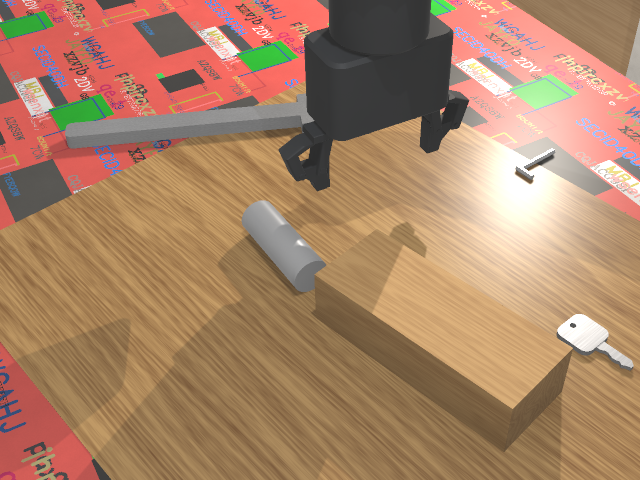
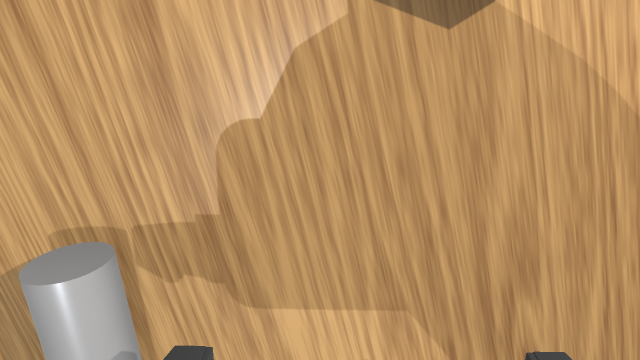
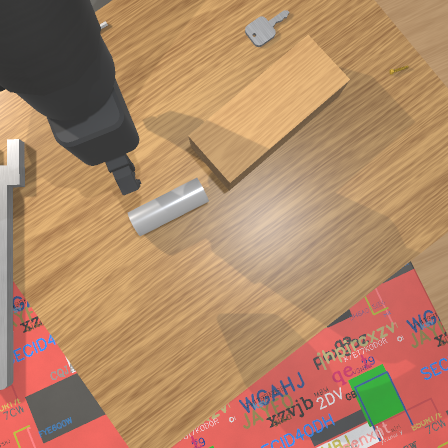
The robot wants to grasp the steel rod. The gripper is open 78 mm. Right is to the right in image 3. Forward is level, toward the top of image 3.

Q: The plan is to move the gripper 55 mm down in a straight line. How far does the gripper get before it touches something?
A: About 36 mm
